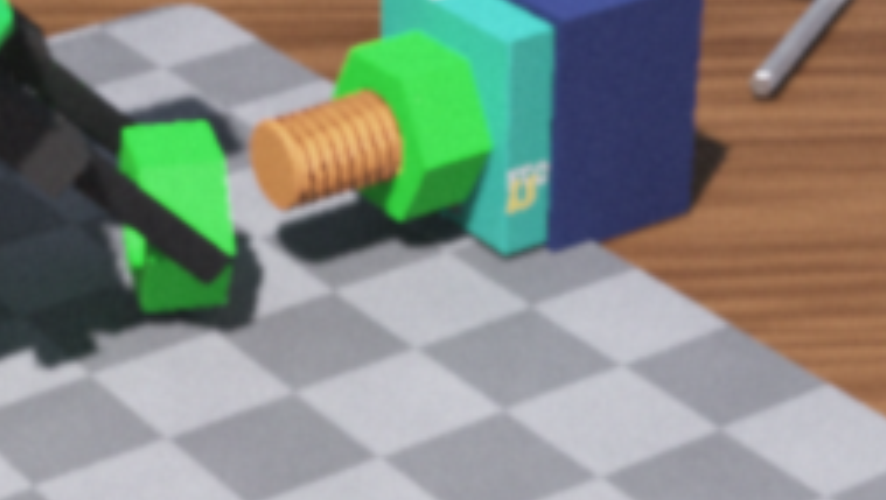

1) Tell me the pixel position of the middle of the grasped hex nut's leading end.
(215,213)
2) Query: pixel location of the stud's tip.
(272,167)
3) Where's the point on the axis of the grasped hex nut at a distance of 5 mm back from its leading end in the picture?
(195,215)
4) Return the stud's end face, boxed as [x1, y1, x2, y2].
[249, 123, 296, 209]
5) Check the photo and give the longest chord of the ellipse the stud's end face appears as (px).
88 px
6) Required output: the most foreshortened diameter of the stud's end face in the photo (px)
41 px
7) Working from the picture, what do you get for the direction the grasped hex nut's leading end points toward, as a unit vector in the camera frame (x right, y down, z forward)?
[0.98, -0.12, 0.18]
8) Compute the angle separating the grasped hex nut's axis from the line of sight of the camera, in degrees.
80.0°
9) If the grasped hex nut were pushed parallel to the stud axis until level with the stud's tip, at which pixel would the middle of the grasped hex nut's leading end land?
(276,194)
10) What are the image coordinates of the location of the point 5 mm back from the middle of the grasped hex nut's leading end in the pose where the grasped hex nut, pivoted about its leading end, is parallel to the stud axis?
(198,218)
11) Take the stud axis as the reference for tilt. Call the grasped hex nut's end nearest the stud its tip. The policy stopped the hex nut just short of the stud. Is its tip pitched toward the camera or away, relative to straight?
Its tip is pitched toward the camera.
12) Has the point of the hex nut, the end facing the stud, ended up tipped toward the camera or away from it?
Toward the camera
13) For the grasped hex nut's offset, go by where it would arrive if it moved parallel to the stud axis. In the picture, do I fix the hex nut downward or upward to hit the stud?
Fix it upward in the picture.
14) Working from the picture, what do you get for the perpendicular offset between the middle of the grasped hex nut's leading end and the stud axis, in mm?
7 mm
